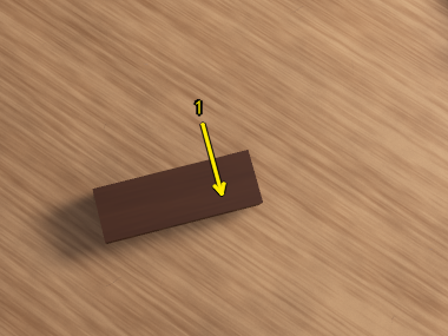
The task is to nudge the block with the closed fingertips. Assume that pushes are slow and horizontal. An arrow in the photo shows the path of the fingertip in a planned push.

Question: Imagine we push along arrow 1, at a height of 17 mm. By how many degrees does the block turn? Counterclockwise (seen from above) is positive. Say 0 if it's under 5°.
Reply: -30
